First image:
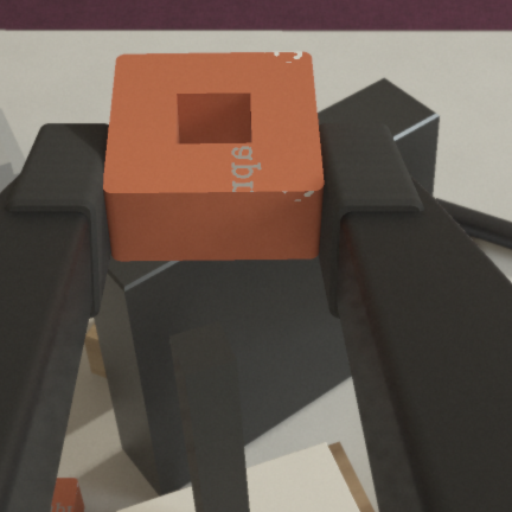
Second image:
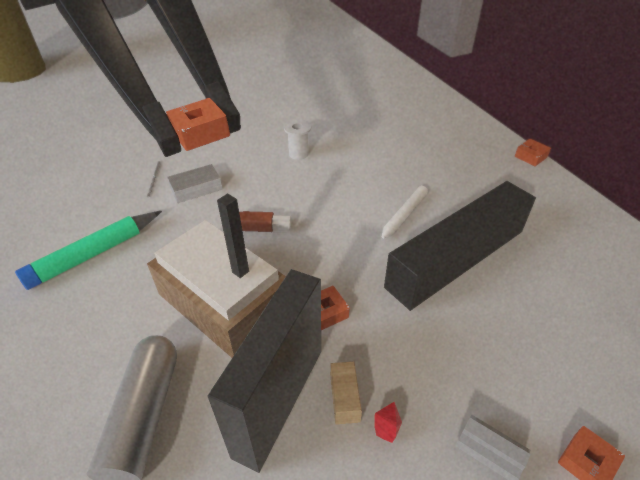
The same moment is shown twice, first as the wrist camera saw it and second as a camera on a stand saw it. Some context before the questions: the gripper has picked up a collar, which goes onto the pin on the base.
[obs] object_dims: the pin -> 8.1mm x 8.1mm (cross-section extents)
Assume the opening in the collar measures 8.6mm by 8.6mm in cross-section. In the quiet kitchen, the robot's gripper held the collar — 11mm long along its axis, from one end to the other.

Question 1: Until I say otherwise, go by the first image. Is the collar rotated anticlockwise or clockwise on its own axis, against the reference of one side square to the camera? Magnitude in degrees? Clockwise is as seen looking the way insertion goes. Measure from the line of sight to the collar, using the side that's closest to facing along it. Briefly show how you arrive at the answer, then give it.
Across its lower end, its midline runs from (117, 188) to (313, 186)
Square to the camera, that would run from (117, 189) to (313, 184)
So it's rolled about 1° clockwise
Answer: Clockwise, 1°
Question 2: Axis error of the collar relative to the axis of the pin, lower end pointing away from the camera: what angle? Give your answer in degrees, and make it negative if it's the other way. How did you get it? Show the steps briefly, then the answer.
If it were straight, the collar would be seen about 47° from end-on
It's seen about 45° from end-on
Its tail end leans 47 - 45 = 2° nearer to the camera, so its lower end points further from the camera
Answer: 2
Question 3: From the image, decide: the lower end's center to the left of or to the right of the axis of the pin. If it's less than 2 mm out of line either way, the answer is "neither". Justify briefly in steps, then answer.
Lower end at (215, 187), pin at (202, 347)
Gap along the axis ≈ 40.0 mm
Pushed straight on, it lands at (234, 388)
Its miss has a component of 27.1 px to the right
Scale that way ≈ 6.76 px/mm
Offset = 27.1 / 6.76 = 4.0 mm
Answer: Right
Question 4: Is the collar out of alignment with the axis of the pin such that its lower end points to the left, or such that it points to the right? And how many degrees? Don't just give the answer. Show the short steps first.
Lower end at (215, 187)
10 mm back along its center line: (213, 126)
If it were straight, that would be at (209, 123)
The difference has a component of 3.9 px to the right
At about 8.69 px/mm, that's 3.9 / 8.69 = 0.4 mm
Its tail end leans asin(0.4 / 10) = 2° that way, so its lower end points to the left
Answer: Left, 2°
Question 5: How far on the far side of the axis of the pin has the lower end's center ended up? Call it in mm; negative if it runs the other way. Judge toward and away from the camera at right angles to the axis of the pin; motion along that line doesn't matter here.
-8.1
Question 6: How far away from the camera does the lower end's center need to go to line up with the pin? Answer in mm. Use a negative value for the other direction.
8.1
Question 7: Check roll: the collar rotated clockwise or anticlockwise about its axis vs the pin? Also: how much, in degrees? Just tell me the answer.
Clockwise, 19°
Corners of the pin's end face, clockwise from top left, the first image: (169, 336), (219, 321), (236, 360), (184, 376)
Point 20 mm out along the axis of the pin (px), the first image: (191, 256)
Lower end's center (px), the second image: (201, 133)
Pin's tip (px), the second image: (226, 199)
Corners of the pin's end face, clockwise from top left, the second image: (216, 199), (227, 193), (237, 199), (226, 206)
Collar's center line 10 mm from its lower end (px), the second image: (196, 116)
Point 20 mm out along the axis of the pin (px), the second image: (221, 170)
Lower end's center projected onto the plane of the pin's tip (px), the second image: (214, 194)
